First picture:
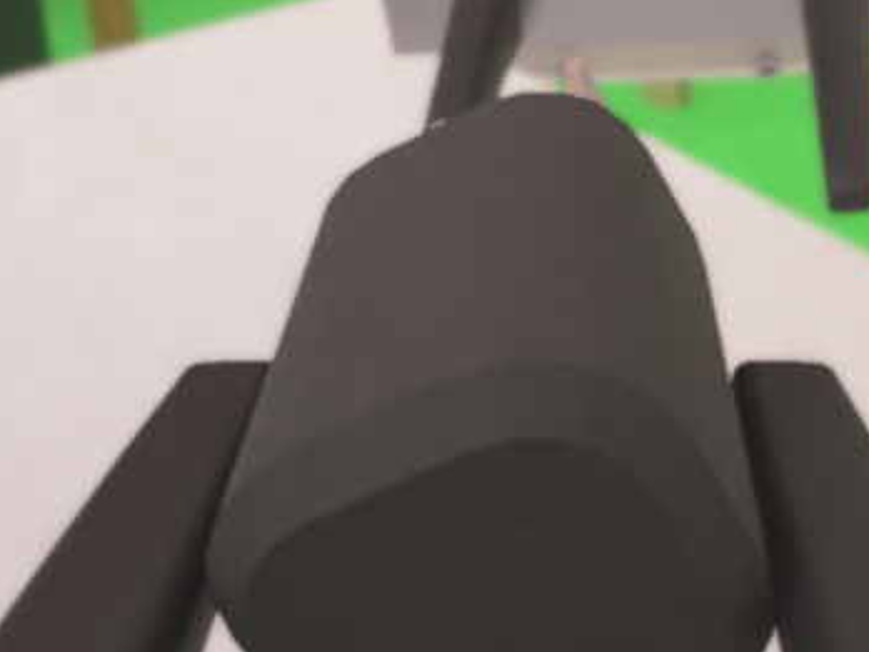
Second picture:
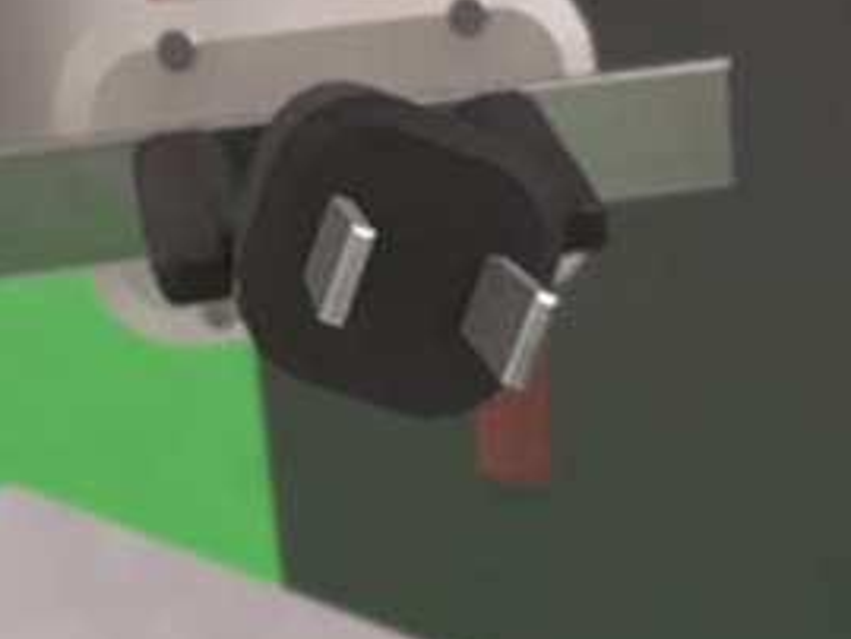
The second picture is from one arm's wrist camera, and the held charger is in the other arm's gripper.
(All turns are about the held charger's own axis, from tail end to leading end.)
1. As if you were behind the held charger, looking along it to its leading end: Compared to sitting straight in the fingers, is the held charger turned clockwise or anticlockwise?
Anticlockwise
